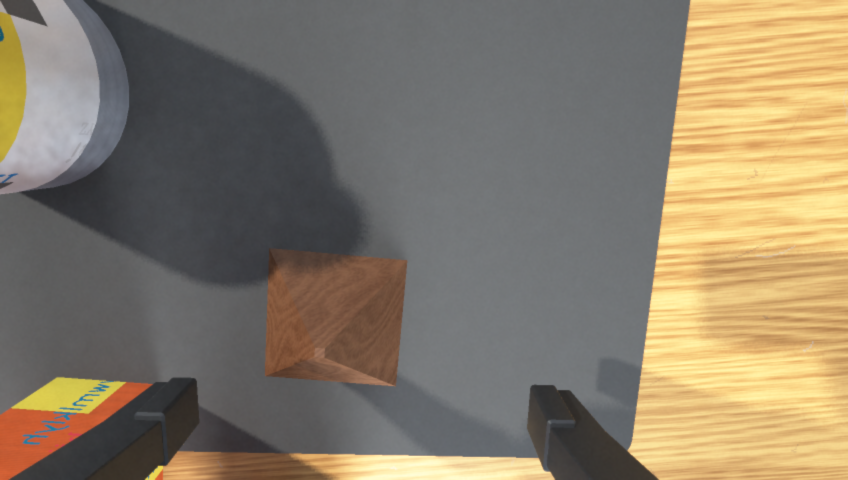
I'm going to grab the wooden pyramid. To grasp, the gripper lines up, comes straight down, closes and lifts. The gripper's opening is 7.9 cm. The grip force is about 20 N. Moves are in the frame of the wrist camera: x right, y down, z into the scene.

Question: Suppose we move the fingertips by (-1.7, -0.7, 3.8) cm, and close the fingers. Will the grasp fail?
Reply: Yes
